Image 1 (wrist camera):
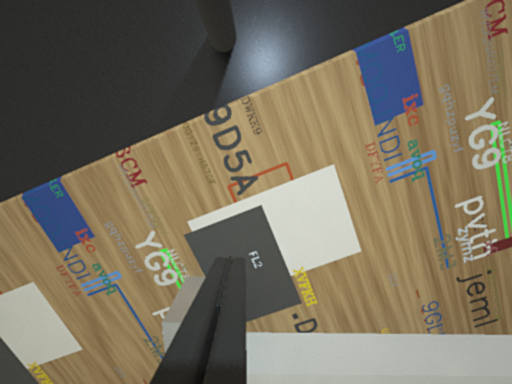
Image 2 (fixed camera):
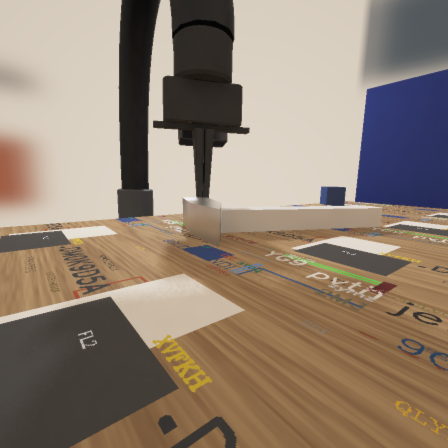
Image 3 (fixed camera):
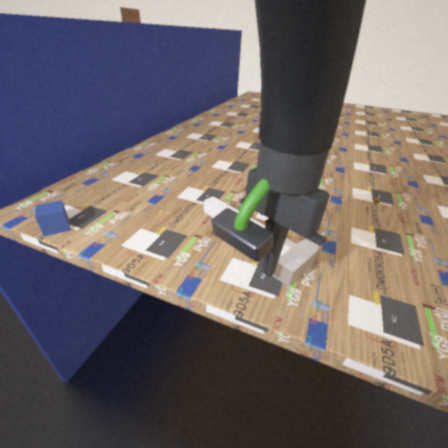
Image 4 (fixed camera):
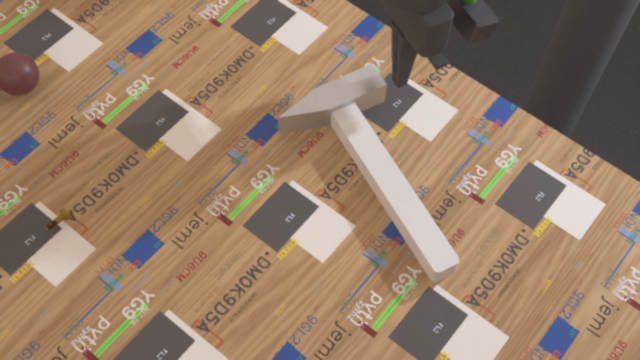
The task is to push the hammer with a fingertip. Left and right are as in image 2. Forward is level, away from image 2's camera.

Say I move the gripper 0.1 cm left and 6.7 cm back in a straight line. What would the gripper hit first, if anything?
The hammer
